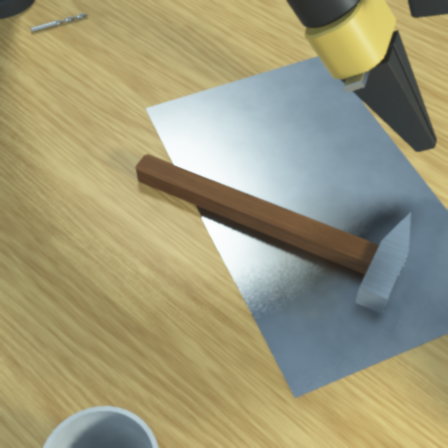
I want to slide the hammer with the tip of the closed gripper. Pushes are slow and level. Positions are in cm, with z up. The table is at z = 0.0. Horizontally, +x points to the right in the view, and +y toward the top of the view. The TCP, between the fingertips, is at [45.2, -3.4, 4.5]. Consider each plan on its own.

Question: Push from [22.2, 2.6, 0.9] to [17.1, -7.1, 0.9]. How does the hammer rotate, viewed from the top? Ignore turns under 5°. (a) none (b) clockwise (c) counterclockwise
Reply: c

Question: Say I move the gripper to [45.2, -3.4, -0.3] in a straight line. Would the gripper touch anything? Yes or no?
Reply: Yes

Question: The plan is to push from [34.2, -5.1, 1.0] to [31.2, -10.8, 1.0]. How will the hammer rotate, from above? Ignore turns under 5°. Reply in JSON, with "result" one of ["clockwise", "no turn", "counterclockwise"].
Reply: {"result": "counterclockwise"}

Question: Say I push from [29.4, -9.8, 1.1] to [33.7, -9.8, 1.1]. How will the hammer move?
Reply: It slides, and turns clockwise by about 10° (seen from above).

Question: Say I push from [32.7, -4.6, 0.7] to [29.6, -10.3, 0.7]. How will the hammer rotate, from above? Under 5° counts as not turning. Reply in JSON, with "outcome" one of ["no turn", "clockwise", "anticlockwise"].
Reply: {"outcome": "anticlockwise"}

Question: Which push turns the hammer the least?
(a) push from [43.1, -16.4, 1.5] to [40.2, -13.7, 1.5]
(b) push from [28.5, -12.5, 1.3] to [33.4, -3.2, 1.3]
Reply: (a)
